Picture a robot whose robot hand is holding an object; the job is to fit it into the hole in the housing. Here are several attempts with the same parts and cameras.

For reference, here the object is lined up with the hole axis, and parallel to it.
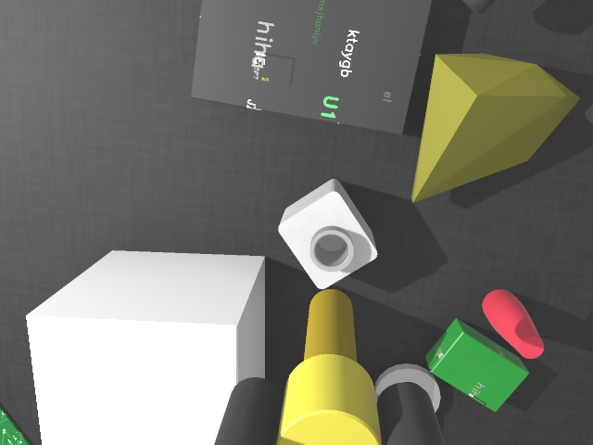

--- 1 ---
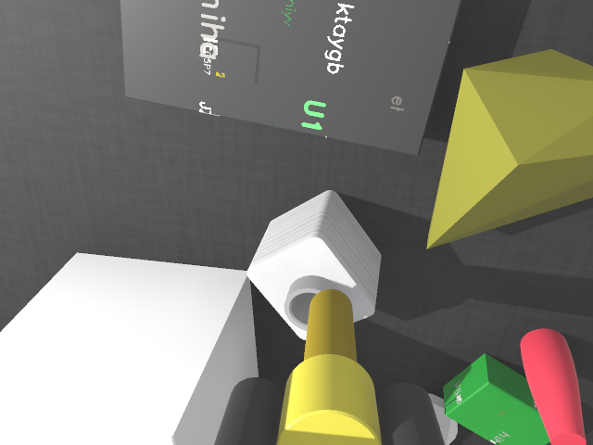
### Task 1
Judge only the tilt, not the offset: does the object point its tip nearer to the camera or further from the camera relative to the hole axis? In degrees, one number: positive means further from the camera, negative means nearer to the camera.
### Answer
+18
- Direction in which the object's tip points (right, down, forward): [0.07, -0.26, 0.96]

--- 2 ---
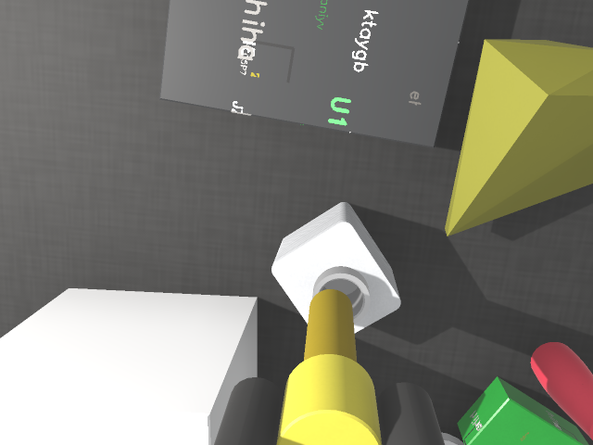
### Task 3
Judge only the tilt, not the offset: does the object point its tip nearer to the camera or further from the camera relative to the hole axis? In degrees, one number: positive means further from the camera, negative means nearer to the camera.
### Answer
0
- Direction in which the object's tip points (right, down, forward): [0.07, -0.26, 0.96]

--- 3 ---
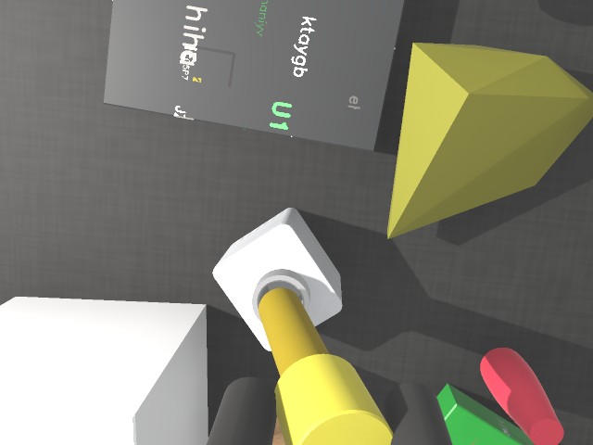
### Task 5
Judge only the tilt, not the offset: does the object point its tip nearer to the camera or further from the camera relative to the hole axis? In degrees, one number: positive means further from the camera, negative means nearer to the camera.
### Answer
0
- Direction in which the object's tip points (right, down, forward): [-0.20, -0.27, 0.94]

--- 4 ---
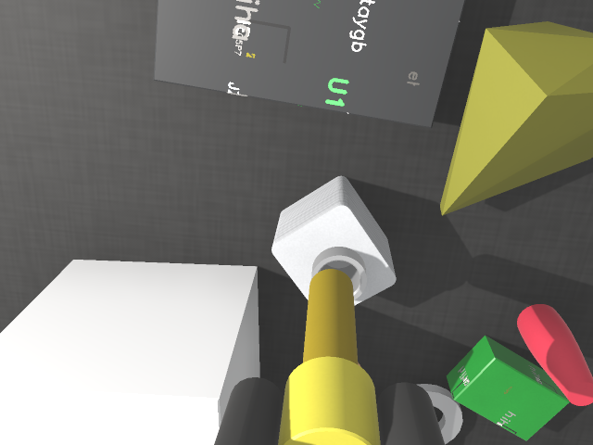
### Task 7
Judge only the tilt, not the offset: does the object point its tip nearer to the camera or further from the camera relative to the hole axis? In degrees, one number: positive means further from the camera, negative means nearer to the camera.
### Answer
0
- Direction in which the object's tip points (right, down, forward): [0.07, -0.39, 0.92]
